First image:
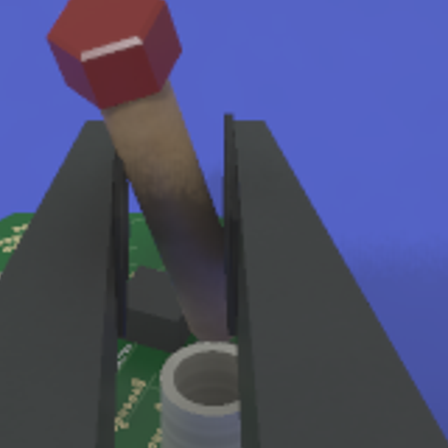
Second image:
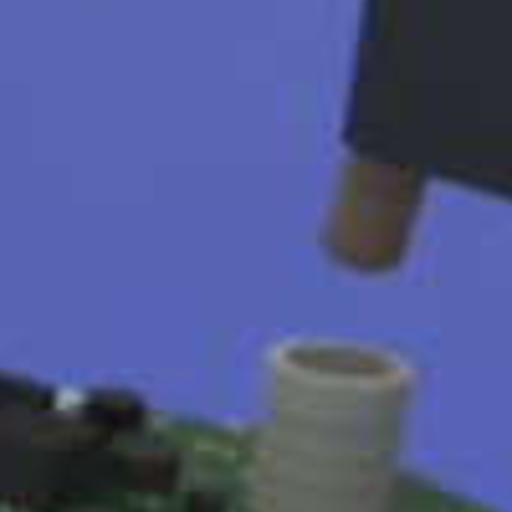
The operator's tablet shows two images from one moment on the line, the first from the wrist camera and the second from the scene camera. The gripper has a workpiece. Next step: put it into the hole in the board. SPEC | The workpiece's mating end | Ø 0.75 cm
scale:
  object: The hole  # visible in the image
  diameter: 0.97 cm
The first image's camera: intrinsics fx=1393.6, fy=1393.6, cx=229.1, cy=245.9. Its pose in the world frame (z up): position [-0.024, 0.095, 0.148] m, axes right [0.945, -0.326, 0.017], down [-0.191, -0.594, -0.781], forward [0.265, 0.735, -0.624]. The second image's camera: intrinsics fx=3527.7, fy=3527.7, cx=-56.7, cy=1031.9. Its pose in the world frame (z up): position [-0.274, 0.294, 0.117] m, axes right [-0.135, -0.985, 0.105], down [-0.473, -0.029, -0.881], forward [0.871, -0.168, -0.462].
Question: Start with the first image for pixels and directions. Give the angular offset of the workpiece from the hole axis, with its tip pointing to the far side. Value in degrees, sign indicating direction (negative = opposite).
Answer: 9

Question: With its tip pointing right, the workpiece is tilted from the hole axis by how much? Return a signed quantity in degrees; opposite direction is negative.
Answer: 14

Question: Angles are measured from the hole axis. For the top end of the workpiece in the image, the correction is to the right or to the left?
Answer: right

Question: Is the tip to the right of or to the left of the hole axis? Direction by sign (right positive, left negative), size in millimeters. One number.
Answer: 1

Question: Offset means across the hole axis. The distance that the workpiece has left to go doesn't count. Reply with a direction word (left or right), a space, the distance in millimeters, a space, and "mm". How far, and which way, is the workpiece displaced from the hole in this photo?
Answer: right 1 mm

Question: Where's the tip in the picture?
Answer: x=220, y=318

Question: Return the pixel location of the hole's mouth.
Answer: x=213, y=377

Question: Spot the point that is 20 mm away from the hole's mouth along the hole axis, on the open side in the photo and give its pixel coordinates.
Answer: x=214, y=249

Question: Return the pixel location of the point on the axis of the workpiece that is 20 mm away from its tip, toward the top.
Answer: x=175, y=202

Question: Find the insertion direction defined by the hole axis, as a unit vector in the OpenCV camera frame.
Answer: [-0.02, 0.78, 0.62]

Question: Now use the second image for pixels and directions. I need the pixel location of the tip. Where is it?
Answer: x=358, y=251

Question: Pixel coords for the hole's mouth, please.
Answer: x=340, y=362

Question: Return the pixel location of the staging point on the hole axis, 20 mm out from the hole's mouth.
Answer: x=377, y=132

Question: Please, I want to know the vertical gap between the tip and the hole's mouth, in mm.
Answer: 10

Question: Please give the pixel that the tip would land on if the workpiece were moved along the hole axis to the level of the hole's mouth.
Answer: x=341, y=359

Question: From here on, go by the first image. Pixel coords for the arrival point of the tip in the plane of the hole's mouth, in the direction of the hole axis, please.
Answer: x=219, y=378

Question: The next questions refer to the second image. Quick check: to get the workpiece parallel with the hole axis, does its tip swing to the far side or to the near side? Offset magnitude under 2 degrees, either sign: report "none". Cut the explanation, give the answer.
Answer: near side
